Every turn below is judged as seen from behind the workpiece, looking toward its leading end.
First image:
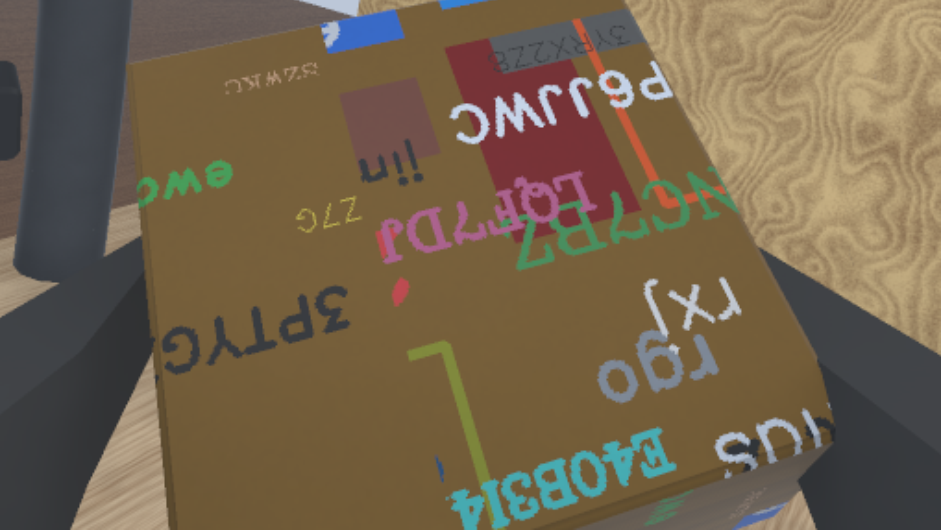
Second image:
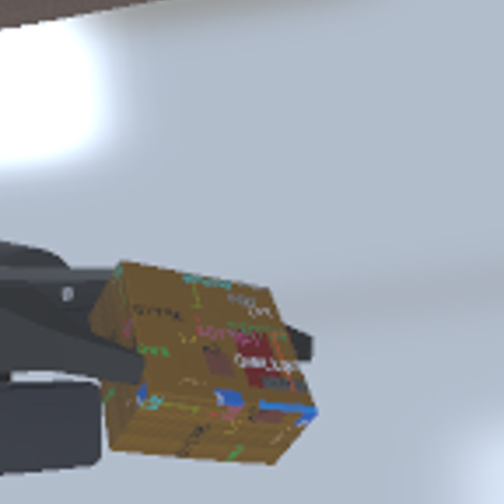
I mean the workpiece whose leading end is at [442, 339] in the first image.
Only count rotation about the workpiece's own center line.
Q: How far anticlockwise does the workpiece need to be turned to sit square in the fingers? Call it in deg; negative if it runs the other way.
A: -17
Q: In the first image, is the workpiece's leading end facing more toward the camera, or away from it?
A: away
